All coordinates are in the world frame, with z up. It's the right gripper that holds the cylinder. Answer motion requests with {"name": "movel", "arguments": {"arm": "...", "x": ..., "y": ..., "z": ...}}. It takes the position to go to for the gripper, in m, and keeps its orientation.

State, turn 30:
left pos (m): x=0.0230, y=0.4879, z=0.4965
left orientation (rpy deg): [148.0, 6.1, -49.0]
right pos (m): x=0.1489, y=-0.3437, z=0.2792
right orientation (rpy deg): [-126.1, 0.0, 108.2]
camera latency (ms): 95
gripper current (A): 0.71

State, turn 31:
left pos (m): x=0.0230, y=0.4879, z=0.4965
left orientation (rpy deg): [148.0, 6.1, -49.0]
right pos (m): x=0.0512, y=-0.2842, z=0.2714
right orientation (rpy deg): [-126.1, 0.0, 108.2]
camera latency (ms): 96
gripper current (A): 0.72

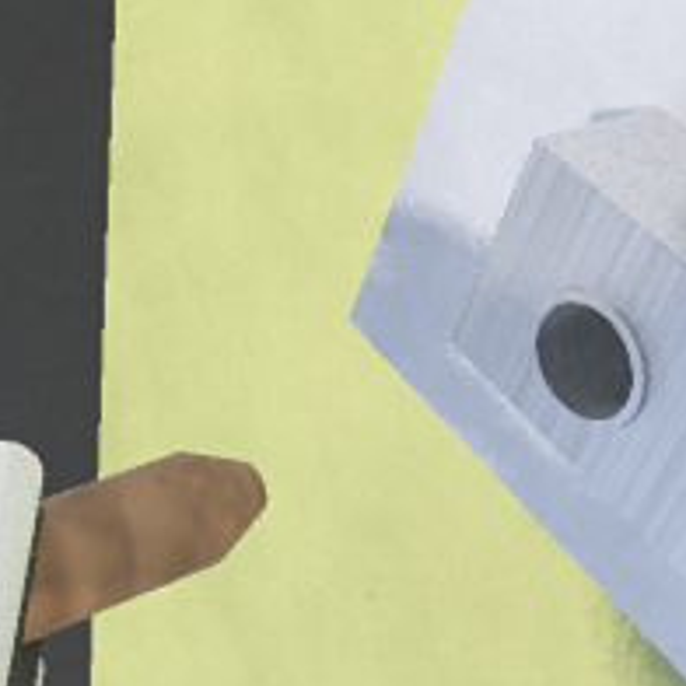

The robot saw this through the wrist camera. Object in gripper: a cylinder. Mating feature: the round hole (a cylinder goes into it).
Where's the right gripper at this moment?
x=0.0512, y=-0.2842, z=0.2714
